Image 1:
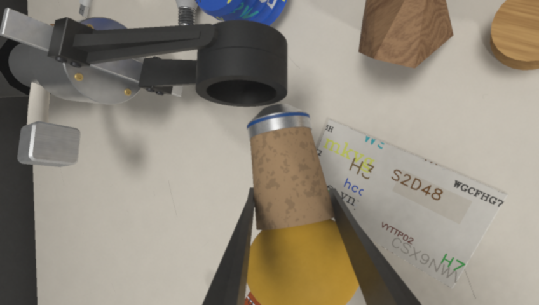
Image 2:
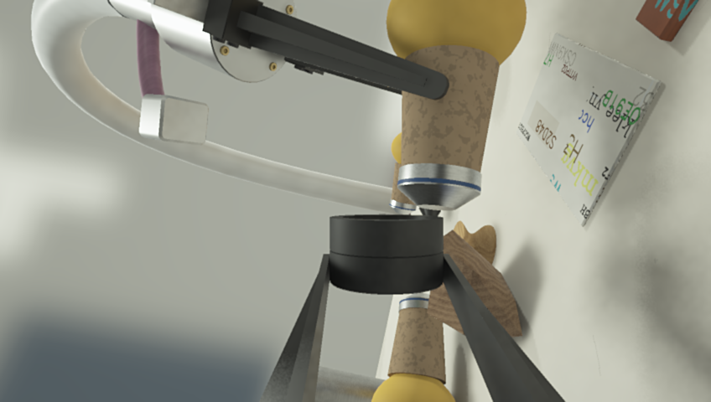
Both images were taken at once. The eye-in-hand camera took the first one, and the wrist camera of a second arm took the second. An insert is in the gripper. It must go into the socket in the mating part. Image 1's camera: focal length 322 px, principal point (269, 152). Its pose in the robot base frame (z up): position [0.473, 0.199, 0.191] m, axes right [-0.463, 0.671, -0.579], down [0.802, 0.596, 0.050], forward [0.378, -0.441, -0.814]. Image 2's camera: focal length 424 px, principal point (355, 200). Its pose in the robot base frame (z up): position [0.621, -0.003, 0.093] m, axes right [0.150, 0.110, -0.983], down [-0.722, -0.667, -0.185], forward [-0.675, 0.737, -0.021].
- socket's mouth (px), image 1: (241, 93)
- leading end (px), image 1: (275, 108)
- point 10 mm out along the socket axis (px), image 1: (241, 114)
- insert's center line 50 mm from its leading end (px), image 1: (293, 209)
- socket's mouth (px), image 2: (385, 216)
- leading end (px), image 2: (436, 207)
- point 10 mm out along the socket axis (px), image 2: (385, 189)
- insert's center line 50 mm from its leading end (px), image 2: (448, 82)
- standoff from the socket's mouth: 3.2 mm
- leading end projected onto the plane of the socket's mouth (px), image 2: (436, 216)
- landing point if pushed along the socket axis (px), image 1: (275, 102)
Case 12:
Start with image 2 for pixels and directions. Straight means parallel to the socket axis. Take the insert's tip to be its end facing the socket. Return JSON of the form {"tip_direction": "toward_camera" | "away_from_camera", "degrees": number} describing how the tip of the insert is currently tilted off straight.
{"tip_direction": "toward_camera", "degrees": 8}
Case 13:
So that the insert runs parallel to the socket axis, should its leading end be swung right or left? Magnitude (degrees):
right, 6 deg
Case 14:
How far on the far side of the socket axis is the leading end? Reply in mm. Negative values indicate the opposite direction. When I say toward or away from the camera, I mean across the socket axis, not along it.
7.9
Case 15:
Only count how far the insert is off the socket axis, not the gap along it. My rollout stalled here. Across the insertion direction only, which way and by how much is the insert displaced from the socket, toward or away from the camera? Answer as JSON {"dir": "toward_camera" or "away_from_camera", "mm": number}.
{"dir": "away_from_camera", "mm": 7.9}
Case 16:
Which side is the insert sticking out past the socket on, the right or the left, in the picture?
right
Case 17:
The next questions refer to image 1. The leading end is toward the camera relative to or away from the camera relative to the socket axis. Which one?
away
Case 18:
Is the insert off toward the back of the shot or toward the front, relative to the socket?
Toward the back
